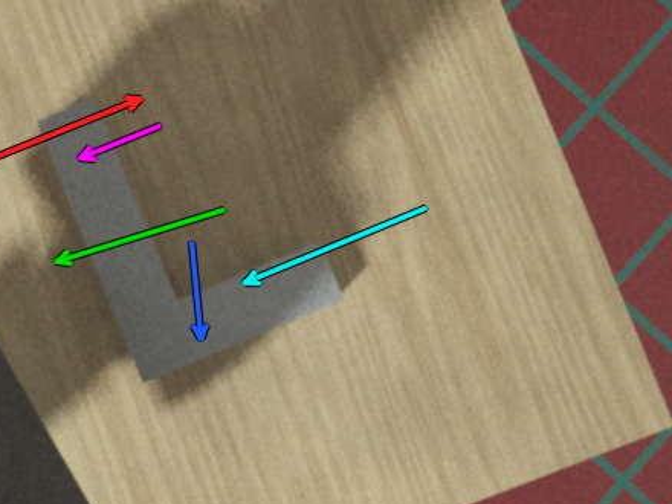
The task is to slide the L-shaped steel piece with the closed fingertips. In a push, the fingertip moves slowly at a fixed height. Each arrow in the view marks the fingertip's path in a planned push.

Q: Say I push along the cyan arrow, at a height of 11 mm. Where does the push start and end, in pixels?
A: From (424, 208) to (245, 282)

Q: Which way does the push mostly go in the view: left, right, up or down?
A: left

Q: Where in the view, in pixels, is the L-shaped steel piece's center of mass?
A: (168, 262)

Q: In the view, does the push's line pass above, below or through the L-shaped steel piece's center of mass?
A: Below it

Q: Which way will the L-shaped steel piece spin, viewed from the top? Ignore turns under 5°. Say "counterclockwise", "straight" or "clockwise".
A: clockwise
